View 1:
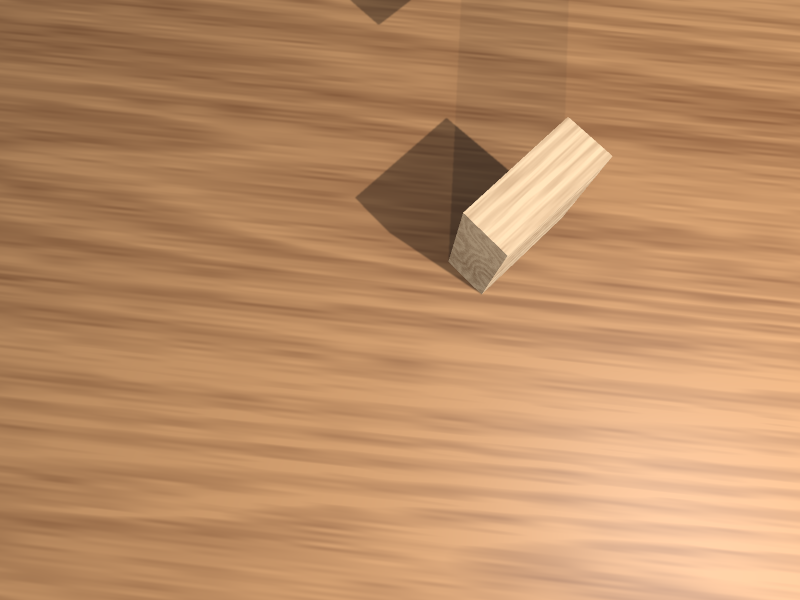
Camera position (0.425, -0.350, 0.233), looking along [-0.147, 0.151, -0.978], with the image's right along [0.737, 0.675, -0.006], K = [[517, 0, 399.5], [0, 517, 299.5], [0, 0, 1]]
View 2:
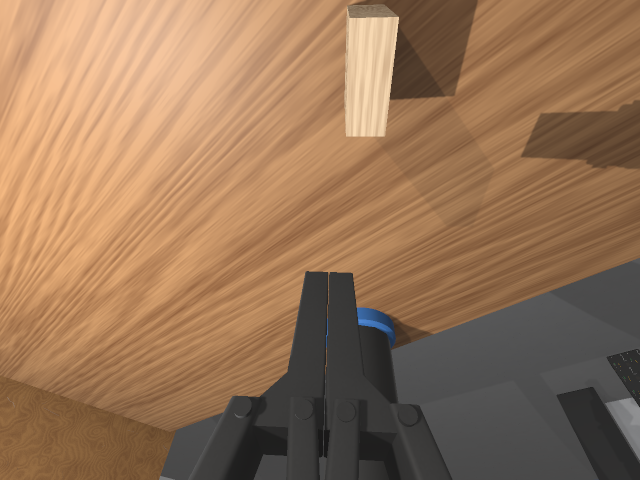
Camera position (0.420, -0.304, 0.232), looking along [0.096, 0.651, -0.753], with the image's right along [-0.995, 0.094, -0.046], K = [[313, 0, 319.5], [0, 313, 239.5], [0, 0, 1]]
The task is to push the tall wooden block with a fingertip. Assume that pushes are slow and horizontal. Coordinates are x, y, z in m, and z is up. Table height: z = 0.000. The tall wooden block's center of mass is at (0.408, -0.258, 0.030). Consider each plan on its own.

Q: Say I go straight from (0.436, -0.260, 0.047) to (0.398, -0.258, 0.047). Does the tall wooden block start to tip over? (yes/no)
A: yes

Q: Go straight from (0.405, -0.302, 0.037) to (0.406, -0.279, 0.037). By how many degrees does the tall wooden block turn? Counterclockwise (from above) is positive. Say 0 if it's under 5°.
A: 0
